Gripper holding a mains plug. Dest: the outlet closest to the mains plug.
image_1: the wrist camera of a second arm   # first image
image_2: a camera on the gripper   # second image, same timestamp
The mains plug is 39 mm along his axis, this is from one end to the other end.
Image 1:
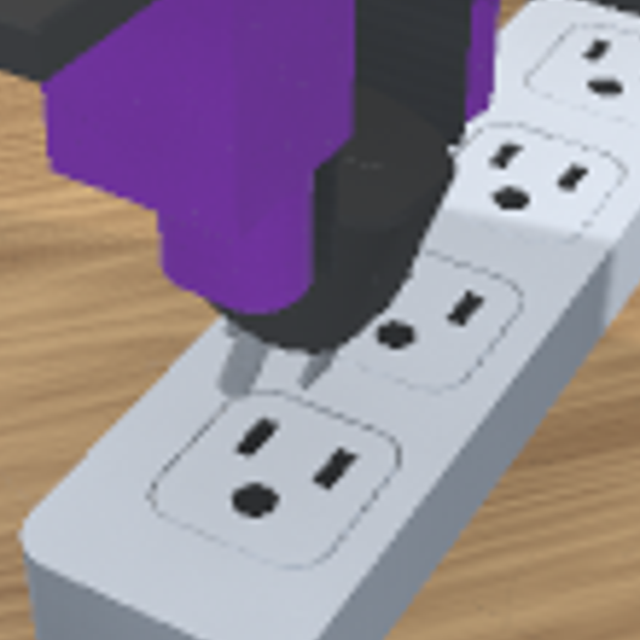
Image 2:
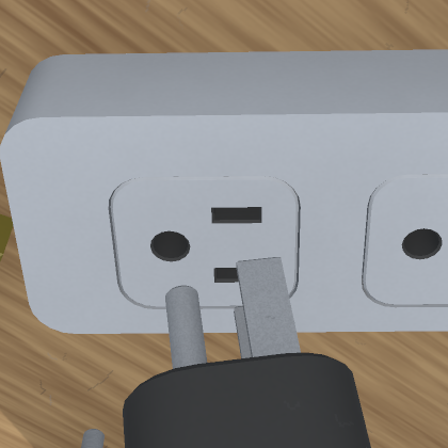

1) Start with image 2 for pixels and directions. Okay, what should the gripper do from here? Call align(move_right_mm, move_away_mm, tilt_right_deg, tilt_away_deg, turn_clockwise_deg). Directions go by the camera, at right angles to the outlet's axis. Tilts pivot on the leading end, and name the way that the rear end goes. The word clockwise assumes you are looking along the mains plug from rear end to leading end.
align(-2.6, 5.1, -9, -16, -2)
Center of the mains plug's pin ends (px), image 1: (256, 369)
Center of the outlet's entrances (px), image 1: (276, 474)
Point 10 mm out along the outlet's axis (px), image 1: (276, 421)
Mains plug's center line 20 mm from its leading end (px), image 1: (303, 260)
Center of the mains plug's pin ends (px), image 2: (221, 287)
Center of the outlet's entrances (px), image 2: (206, 246)
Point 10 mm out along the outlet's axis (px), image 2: (203, 288)
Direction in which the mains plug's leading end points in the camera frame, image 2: [-0.14, -0.75, 0.65]
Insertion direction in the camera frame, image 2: [0.01, -0.54, 0.84]
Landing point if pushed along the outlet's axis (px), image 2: (223, 222)
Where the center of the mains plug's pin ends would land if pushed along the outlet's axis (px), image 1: (257, 449)

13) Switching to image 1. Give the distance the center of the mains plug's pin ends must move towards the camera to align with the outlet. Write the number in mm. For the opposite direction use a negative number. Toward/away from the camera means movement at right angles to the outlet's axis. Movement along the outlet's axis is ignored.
5.1

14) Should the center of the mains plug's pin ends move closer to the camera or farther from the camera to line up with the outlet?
Closer
